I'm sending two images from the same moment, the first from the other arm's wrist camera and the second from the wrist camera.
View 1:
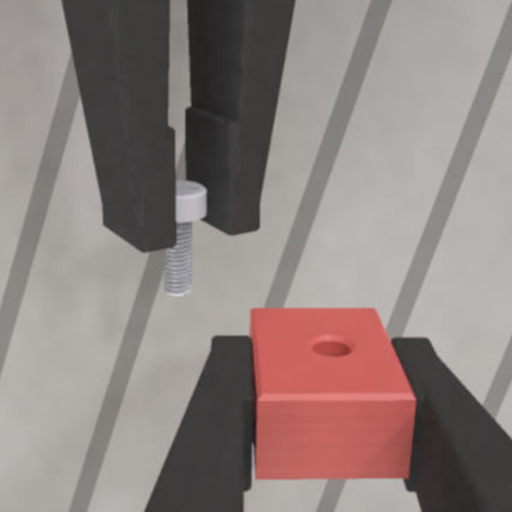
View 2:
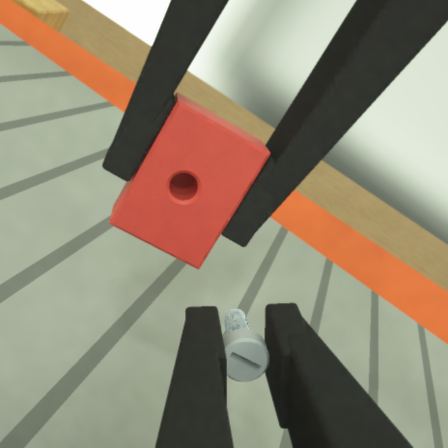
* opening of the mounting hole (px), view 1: (331, 345)
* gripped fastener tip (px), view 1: (178, 290)
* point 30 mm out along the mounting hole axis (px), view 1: (340, 188)
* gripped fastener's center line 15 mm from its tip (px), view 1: (178, 223)
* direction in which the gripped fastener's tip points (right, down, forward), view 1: [-0.04, 0.94, 0.35]
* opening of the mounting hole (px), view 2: (183, 187)
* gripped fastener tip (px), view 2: (234, 318)
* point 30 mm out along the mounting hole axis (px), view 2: (188, 228)
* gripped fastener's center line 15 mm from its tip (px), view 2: (241, 345)
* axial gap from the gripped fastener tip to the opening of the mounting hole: 0.0004 m
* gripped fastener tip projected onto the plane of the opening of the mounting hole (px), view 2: (234, 317)
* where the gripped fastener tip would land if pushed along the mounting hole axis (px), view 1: (178, 292)
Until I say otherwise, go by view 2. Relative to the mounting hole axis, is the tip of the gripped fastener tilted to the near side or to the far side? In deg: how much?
far side, 2°
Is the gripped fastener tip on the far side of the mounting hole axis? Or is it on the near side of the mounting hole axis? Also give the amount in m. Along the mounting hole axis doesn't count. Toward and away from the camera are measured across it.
far side, 0.0376 m
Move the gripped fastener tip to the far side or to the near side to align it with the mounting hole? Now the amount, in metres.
near side, 0.0376 m
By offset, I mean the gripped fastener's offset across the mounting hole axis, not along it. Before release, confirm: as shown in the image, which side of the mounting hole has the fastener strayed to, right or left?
Right
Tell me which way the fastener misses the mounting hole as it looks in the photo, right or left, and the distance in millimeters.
Right, 6.7 millimeters
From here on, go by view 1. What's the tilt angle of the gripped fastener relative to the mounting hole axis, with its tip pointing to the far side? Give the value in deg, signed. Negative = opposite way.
1
